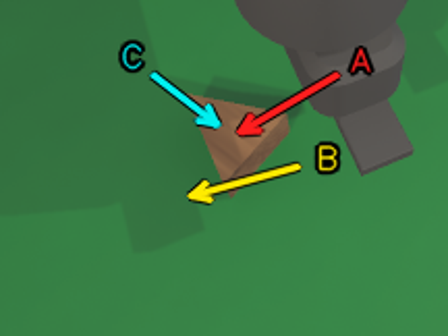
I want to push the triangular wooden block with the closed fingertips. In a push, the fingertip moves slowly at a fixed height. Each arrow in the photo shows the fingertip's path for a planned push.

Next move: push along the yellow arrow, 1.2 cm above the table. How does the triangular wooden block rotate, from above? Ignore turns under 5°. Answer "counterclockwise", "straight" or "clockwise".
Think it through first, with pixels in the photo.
The push goes from (297, 166) to (191, 195).
In the photo, it goes mostly left.
The center of mass is at (235, 137).
The push's line passes below the center of mass.
Pushing left, below the center of mass, turns it clockwise.
Answer: clockwise
